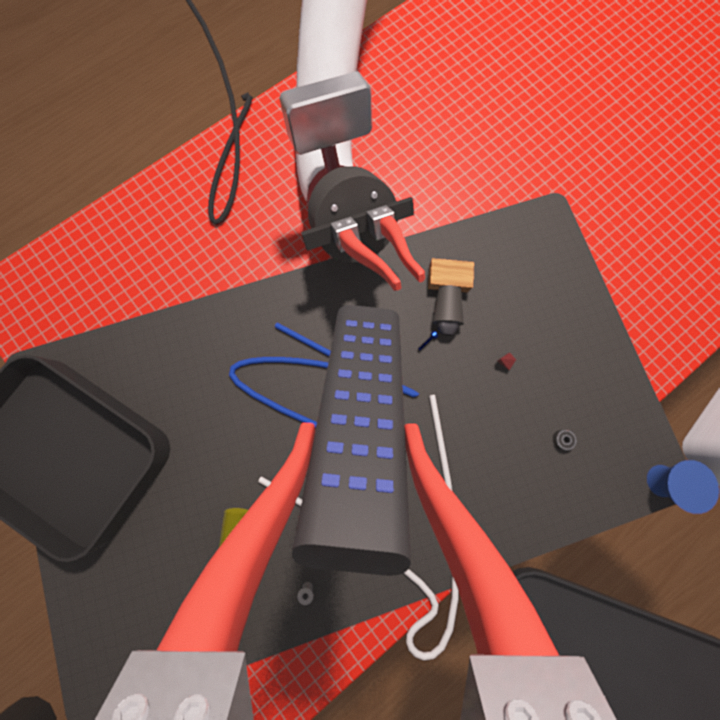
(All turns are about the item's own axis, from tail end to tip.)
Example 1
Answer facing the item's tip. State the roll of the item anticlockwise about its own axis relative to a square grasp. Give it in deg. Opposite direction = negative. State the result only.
5
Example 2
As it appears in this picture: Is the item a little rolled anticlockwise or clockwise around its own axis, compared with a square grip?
clockwise
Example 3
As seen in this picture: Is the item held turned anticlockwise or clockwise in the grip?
clockwise
